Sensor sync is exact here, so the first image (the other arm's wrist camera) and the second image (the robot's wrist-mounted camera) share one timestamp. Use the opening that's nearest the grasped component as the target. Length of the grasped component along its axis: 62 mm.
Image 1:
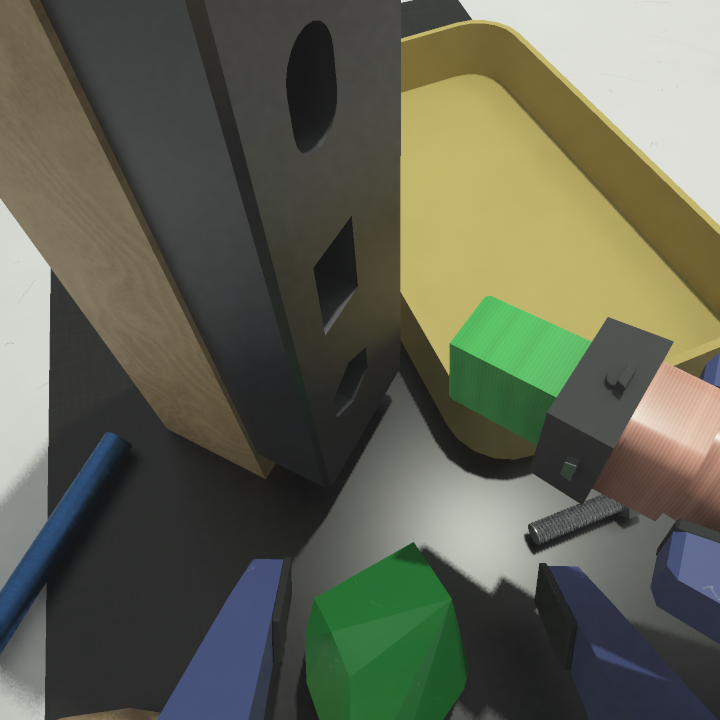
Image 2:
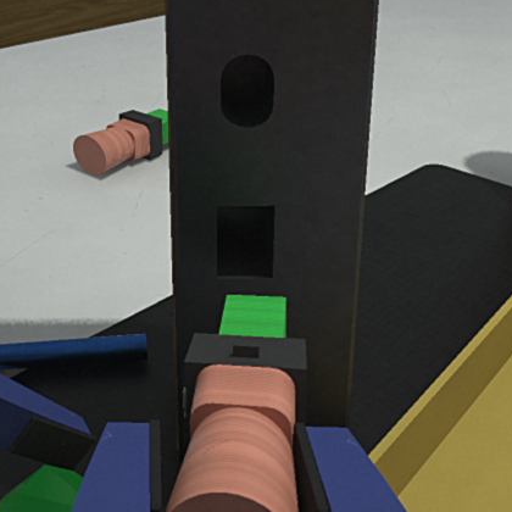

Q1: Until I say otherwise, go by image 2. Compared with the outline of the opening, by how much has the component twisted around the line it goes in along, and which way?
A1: Anticlockwise, 1.6°.
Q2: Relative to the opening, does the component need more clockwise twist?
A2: Yes.
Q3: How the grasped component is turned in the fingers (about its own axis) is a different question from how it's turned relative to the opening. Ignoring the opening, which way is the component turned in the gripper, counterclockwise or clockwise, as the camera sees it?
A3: It's turned counterclockwise in the gripper.
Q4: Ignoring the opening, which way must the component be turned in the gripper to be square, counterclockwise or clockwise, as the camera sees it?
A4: It must be turned clockwise in the gripper.
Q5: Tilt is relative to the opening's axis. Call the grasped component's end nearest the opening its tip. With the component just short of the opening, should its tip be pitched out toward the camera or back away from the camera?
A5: Out toward the camera
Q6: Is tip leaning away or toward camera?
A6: away
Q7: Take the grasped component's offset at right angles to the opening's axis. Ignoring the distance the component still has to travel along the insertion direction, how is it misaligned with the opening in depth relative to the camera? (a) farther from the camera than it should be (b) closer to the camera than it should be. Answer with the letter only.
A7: a
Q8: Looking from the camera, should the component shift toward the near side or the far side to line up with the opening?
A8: Near side
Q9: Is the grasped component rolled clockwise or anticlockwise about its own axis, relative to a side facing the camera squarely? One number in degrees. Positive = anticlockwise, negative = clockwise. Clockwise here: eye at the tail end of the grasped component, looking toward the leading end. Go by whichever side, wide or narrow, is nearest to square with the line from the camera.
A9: 6.9
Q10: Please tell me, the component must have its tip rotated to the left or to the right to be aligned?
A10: To the left.
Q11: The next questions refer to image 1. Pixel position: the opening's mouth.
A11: (337, 278)
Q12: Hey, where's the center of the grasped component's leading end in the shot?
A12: (466, 347)
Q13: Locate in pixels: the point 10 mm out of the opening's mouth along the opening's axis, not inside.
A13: (387, 297)
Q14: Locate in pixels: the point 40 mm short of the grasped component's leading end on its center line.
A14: (694, 462)
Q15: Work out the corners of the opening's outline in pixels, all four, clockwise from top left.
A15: (351, 215), (358, 286), (325, 335), (313, 268)
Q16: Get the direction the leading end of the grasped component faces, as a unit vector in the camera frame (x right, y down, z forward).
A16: [-0.80, -0.45, 0.40]
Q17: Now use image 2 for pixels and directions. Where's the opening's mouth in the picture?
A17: (245, 242)
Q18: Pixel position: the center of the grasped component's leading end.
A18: (257, 332)
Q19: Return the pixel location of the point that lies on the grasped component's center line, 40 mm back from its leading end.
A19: (240, 461)
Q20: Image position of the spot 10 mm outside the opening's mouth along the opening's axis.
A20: (248, 264)
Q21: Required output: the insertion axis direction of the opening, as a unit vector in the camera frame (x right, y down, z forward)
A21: [0.04, -0.38, 0.92]
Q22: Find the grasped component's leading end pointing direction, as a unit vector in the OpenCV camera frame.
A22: [0.19, -0.33, 0.92]
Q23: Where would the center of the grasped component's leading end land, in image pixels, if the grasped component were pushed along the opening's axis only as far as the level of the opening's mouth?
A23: (248, 269)
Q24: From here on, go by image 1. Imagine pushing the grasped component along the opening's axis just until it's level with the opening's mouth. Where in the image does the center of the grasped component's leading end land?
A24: (343, 299)
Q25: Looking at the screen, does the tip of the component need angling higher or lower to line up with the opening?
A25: Lower
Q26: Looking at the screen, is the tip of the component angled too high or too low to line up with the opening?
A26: Too high
